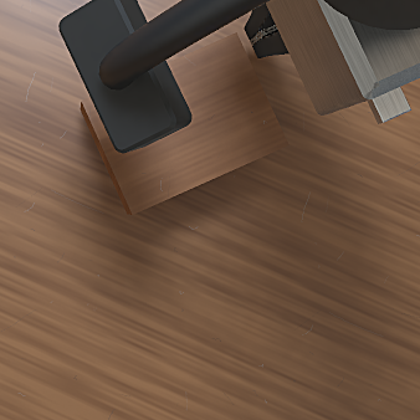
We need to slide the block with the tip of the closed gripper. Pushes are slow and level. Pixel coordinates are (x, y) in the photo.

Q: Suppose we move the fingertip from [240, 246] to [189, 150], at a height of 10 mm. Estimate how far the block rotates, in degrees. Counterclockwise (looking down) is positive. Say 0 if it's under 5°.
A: 0
